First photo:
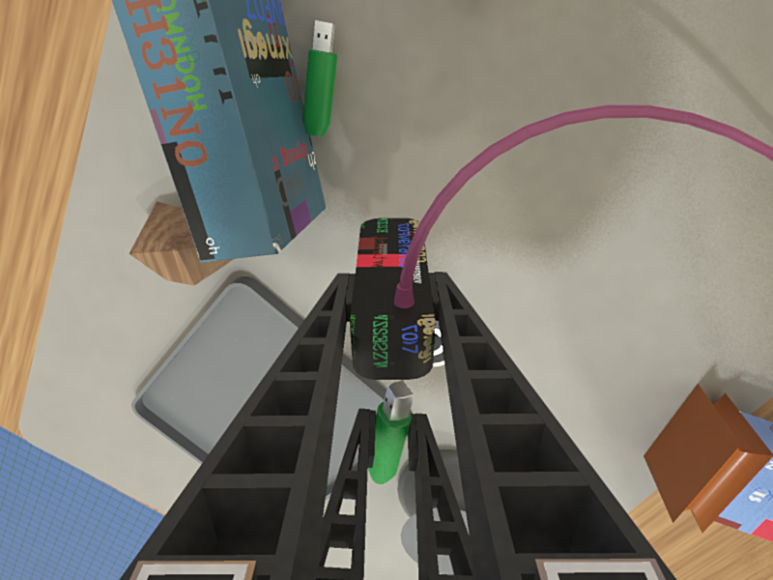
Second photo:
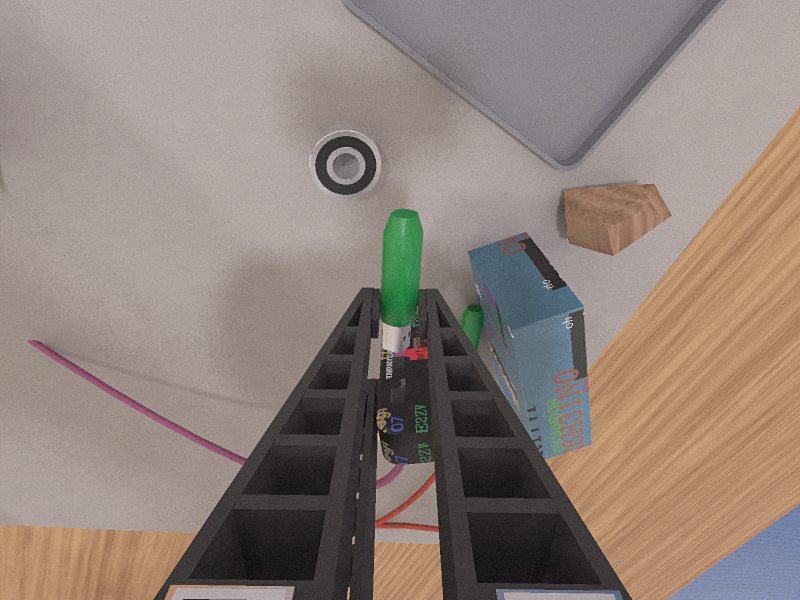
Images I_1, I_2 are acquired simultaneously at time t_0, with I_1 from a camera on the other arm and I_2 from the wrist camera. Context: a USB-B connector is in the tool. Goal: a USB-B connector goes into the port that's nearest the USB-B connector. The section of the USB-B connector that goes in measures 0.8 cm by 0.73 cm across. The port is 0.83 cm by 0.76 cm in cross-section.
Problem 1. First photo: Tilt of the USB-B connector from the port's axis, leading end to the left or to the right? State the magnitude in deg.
10 degrees right
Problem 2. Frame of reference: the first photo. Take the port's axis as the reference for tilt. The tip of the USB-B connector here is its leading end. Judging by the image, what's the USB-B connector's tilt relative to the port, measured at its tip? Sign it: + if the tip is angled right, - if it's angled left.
10°
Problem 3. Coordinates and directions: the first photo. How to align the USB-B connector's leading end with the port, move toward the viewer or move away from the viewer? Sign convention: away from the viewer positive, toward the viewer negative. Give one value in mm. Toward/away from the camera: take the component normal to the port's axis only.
0.1
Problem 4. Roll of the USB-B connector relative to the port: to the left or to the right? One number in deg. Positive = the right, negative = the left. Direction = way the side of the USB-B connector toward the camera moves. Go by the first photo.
29
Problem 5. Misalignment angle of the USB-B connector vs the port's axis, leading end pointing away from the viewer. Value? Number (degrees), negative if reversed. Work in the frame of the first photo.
1
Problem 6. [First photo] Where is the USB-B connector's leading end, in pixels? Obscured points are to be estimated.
(400, 389)
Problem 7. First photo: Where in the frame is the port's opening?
(403, 341)
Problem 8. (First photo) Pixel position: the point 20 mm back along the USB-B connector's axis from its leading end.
(391, 426)
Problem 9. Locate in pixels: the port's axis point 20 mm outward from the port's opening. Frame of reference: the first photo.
(403, 385)
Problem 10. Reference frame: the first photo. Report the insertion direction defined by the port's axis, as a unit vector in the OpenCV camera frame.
[-0.02, -0.83, -0.55]
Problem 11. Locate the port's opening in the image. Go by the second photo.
(400, 395)
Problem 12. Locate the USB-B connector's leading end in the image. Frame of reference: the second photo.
(396, 346)
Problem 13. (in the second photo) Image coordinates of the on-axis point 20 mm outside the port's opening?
(393, 351)
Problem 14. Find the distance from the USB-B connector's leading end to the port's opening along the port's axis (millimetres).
22.0
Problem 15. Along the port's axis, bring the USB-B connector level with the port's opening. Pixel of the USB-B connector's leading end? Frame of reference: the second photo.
(404, 394)
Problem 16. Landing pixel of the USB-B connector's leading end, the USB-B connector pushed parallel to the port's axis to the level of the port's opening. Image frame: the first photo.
(400, 341)
